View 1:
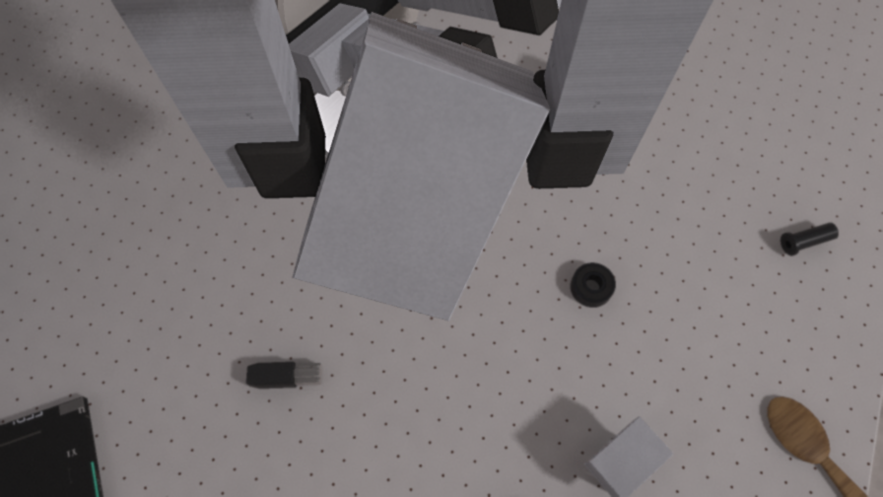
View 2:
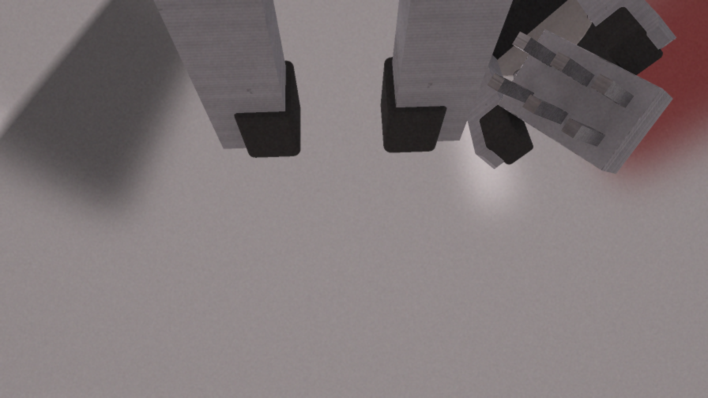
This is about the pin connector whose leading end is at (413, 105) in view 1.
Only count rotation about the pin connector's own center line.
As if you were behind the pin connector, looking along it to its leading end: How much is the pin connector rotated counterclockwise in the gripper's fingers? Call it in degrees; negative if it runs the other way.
-22
